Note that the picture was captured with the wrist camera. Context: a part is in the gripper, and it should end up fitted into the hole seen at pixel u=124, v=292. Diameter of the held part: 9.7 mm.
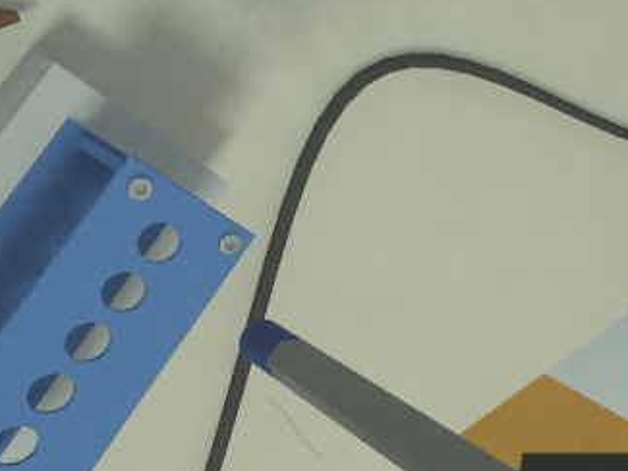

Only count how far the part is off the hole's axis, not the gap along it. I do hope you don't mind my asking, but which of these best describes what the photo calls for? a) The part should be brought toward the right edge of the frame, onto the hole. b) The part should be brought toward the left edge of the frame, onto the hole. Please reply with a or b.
b
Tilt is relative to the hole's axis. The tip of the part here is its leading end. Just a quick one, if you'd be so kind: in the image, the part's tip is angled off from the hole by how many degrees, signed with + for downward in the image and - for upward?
+5°
